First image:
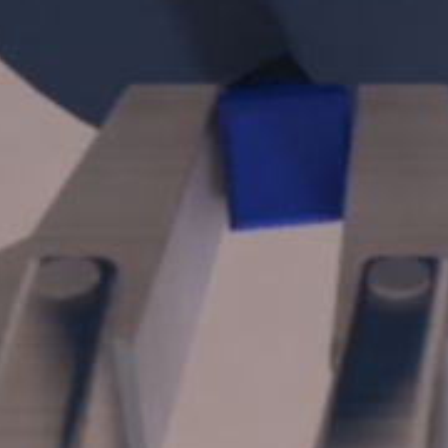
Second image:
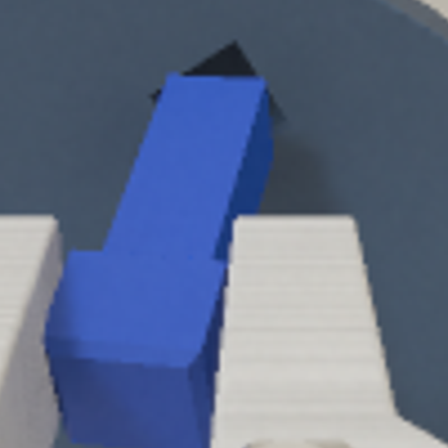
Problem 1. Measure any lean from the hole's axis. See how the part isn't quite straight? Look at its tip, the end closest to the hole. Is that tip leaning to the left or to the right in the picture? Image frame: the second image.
Right

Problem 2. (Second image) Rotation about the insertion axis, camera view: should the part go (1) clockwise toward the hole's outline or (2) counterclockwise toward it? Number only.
2

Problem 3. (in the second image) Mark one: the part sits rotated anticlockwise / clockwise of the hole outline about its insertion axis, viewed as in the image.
clockwise

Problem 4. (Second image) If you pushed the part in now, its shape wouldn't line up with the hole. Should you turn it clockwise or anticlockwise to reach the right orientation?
Turn it anticlockwise.

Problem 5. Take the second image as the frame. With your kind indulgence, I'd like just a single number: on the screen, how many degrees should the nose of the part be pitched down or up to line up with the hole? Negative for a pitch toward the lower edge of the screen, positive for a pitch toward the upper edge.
-28°

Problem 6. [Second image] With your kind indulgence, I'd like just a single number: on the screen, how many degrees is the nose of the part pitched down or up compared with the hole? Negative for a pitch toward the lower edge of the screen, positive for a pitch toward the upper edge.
+28°

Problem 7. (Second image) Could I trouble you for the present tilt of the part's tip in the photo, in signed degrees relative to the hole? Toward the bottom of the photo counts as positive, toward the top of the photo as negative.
-28°
